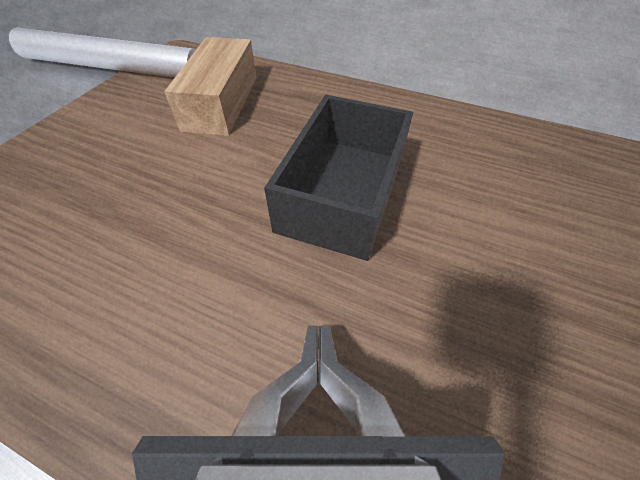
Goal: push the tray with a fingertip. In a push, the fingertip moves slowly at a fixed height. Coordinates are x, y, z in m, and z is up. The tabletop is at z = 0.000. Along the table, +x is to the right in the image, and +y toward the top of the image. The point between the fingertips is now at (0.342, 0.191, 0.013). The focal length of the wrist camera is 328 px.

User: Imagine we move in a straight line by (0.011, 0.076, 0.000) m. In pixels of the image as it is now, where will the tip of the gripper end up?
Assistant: (337, 212)

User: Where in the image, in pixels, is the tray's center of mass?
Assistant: (344, 175)

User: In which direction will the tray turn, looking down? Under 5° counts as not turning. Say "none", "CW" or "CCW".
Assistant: none

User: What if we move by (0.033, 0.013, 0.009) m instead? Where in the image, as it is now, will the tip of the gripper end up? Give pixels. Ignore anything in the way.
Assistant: (390, 300)

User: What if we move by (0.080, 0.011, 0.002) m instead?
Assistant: (484, 311)

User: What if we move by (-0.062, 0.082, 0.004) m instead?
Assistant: (215, 199)

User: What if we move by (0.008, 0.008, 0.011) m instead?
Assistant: (335, 309)
